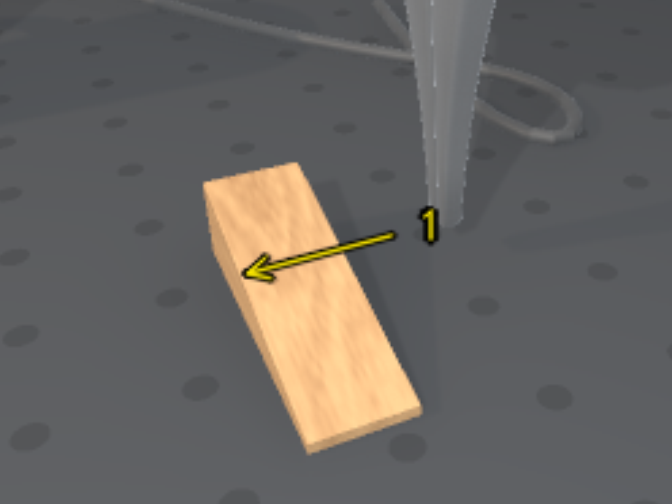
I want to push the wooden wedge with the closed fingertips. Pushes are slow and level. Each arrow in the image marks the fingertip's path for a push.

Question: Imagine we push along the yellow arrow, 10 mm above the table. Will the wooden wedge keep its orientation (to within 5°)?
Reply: No.
